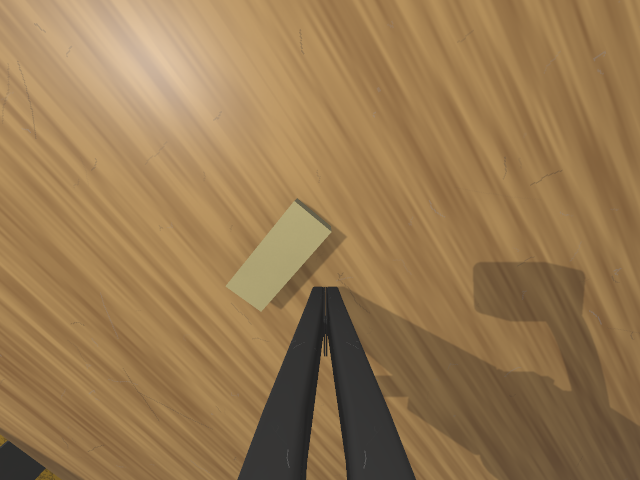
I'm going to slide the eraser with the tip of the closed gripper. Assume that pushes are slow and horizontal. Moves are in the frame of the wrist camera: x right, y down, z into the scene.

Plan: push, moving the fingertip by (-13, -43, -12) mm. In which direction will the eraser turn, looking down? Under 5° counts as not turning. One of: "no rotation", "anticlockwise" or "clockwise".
anticlockwise

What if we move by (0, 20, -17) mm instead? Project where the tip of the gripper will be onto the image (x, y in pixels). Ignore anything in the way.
(326, 353)
